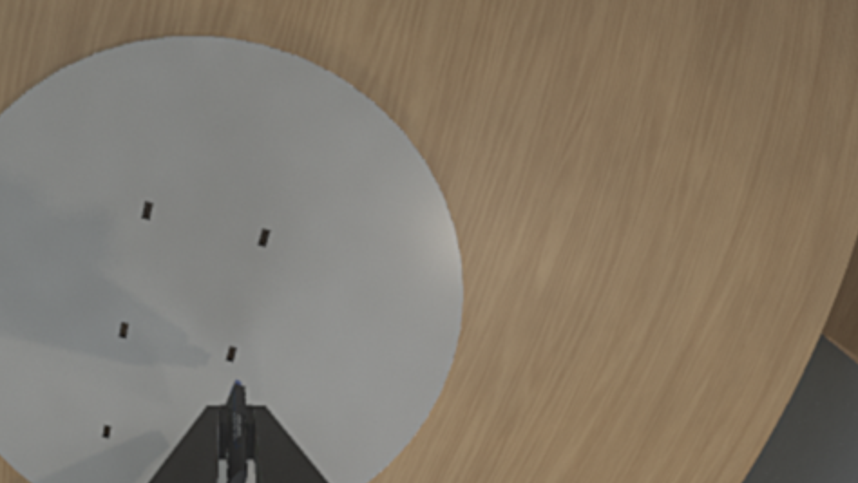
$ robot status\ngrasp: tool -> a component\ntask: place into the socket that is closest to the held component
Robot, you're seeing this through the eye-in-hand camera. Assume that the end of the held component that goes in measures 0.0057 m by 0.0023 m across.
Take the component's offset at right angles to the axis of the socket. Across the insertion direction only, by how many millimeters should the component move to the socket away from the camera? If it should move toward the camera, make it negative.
-4 mm
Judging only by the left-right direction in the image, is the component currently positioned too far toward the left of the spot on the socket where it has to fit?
No
